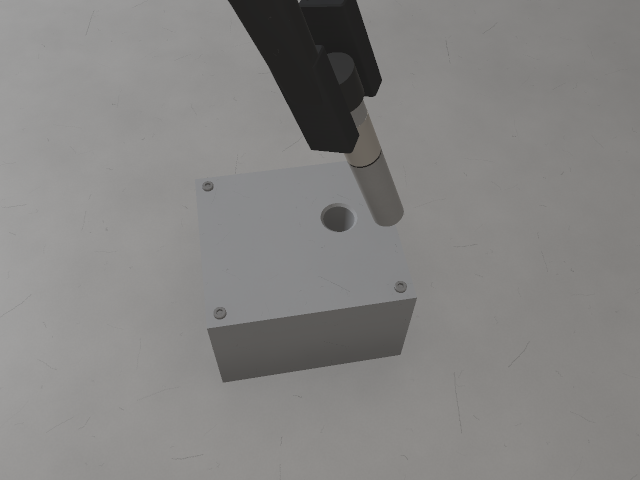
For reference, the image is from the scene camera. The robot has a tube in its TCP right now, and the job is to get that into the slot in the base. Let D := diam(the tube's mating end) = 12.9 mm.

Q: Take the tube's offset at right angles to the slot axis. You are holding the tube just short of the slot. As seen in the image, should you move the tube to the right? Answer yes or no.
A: No

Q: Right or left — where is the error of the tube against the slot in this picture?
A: Right

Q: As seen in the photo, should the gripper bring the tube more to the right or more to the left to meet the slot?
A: It should bring it more to the left.

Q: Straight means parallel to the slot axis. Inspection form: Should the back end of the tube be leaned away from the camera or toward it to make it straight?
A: The back end should be leaned 4° away from the camera.

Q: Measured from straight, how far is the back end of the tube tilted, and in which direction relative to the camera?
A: 4°, toward the camera

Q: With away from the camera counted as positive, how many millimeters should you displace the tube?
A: 6.2 mm

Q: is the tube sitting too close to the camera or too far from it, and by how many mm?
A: too close to the camera, 6.2 mm

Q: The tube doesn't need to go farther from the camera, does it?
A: Yes, it does.

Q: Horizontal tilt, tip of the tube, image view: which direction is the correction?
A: Left

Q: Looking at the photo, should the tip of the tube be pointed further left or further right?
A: It should be pointed further left.

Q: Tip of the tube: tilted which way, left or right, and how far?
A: 19° to the right
